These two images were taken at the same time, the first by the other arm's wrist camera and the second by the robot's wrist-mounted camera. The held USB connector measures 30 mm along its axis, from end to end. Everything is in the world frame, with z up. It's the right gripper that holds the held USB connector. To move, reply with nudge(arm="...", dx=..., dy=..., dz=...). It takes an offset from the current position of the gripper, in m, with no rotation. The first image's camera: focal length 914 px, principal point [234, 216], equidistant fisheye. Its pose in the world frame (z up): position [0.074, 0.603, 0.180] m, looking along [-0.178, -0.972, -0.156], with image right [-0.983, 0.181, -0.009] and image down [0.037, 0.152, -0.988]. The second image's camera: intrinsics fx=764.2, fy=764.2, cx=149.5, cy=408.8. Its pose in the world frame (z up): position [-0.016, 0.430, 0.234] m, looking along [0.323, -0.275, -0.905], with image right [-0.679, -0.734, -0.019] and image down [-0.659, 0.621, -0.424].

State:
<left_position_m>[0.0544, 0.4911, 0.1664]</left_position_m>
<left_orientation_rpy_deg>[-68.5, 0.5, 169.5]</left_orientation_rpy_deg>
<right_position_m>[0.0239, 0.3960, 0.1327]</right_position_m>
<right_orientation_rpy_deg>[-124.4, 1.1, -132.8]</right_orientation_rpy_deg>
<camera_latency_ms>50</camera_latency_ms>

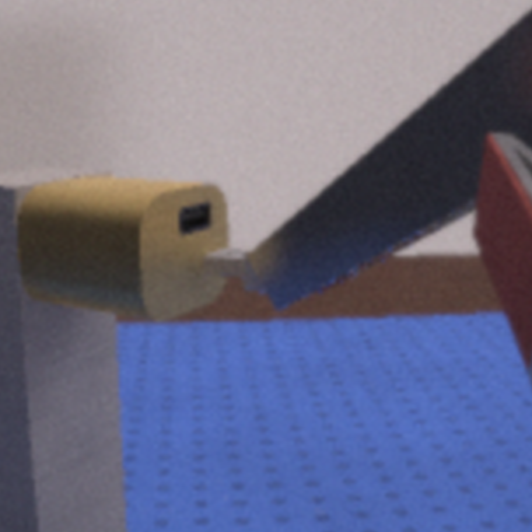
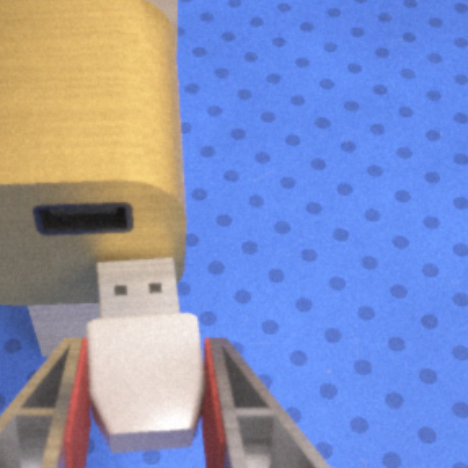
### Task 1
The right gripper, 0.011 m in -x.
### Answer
nudge(arm="right", dx=-0.0110, dy=0.0000, dz=0.0000)
